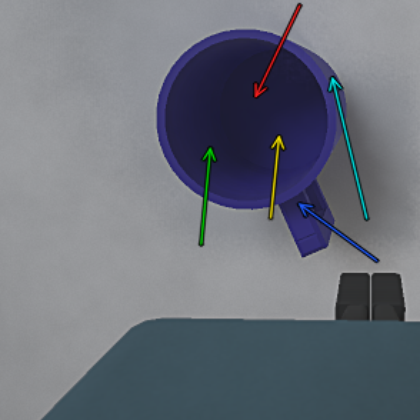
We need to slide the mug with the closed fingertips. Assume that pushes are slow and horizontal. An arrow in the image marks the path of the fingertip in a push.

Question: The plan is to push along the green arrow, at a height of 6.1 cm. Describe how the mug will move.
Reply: It slides, and turns clockwise by about 20° (seen from above).
